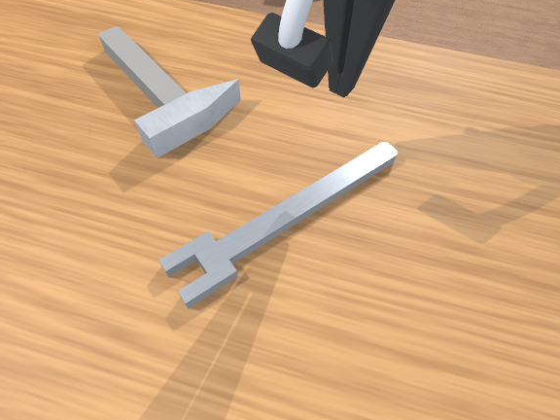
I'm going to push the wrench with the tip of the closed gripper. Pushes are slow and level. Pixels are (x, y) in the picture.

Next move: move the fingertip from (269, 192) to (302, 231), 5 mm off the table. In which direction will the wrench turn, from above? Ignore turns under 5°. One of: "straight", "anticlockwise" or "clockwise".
clockwise
